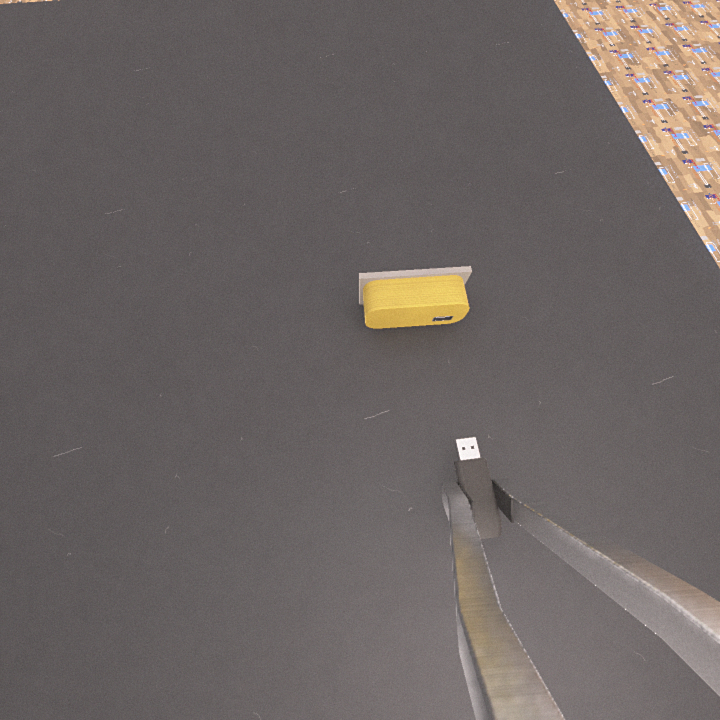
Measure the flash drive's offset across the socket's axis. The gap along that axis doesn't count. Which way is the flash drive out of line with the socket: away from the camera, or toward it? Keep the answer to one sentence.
It is out of line toward the camera.

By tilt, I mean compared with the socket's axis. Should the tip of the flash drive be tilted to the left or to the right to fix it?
The tip should be tilted to the right.

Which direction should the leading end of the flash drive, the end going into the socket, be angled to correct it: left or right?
right
